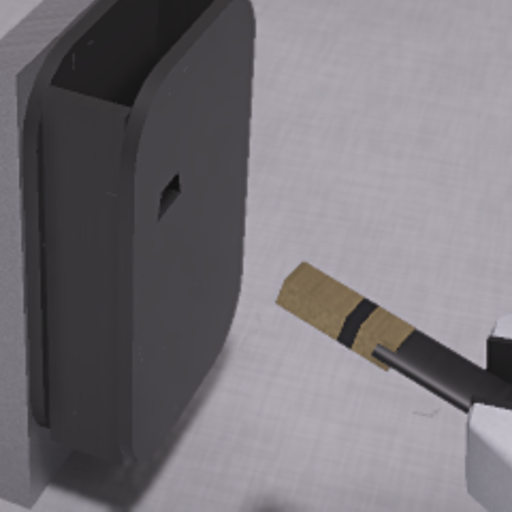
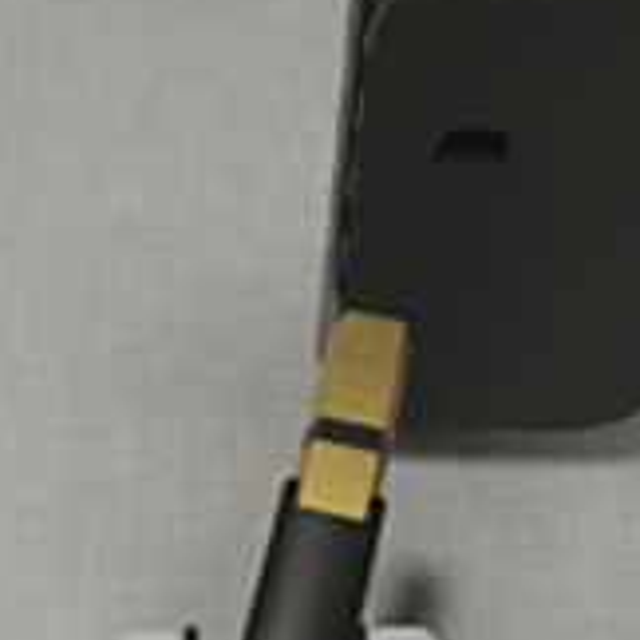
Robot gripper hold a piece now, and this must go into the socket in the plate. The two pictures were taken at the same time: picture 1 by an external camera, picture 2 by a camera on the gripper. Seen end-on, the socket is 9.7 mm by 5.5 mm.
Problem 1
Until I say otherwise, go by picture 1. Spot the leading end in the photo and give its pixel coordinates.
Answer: (290, 279)

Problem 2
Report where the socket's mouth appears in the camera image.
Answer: (169, 194)

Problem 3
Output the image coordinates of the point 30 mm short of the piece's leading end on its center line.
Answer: (452, 377)

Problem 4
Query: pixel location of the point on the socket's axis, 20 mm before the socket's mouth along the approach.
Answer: (276, 226)

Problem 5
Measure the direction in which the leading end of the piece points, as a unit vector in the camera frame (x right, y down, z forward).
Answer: [-0.82, -0.44, 0.37]

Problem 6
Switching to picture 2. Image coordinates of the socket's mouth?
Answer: (474, 147)

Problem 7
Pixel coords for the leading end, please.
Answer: (373, 326)

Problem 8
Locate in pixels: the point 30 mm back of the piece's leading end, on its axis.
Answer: (306, 611)

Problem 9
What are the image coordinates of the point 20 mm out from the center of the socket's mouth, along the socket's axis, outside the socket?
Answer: (486, 278)

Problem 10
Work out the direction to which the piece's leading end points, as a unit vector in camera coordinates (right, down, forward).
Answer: [0.26, -0.73, 0.63]

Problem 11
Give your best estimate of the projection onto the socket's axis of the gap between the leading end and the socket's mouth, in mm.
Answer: 27.3 mm

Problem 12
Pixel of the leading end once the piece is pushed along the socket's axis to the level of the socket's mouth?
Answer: (372, 139)

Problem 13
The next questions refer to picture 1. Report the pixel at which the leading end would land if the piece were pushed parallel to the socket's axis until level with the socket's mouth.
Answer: (138, 232)

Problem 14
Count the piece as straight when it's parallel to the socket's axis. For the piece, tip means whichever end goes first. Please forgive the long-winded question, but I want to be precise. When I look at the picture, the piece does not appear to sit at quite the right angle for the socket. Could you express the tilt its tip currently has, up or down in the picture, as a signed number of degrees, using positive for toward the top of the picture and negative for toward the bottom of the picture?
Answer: +13°

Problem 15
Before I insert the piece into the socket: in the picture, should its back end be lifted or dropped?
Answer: Lifted

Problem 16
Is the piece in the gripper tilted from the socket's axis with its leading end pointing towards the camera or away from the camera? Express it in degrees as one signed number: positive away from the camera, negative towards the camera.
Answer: 2

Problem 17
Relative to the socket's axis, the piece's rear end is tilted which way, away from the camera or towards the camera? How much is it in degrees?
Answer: Towards, 2°

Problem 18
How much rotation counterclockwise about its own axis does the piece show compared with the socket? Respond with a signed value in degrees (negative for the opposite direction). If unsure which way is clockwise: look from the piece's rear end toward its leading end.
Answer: -1

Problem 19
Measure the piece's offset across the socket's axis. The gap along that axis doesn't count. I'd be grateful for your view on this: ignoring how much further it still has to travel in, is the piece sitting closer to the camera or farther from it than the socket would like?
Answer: closer

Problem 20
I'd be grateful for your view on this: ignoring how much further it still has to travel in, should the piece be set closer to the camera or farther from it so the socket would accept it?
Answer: farther

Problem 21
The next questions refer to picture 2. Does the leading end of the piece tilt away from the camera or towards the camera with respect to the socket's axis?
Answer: Towards

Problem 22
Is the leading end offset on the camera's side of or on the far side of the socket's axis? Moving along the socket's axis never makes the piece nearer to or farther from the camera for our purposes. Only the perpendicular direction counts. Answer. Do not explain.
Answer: Camera's side

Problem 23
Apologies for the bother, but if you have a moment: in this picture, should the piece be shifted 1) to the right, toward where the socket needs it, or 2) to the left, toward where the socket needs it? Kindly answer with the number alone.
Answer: 1

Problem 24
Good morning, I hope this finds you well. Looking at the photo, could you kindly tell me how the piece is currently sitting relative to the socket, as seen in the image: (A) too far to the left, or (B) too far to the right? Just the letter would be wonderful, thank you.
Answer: A
